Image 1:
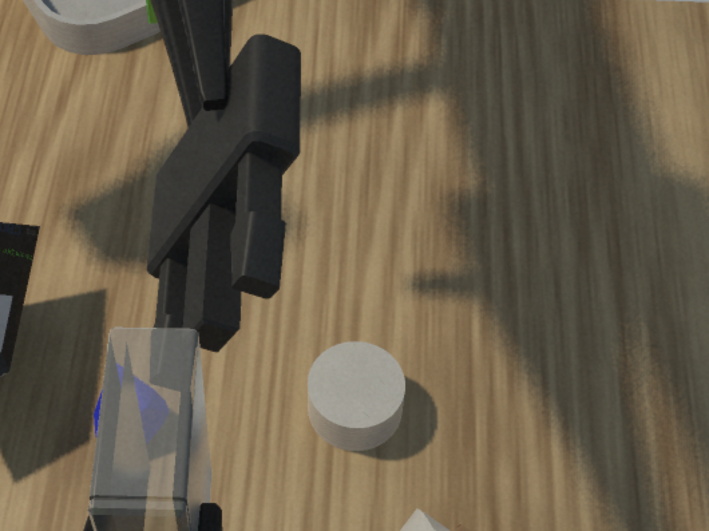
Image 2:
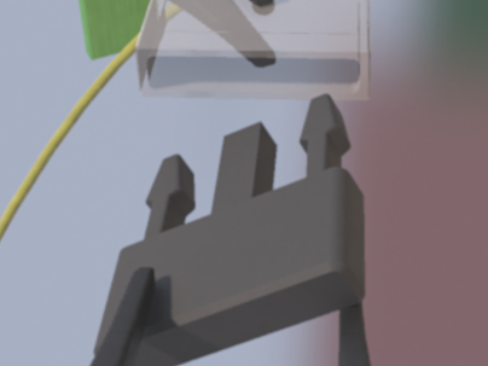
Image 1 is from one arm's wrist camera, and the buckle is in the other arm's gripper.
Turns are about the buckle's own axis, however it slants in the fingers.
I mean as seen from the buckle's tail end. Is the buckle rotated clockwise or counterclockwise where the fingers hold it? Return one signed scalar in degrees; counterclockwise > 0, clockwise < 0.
+27

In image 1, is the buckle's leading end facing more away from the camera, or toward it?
Toward

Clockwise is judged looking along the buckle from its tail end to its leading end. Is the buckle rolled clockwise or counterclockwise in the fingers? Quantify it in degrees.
27° counterclockwise
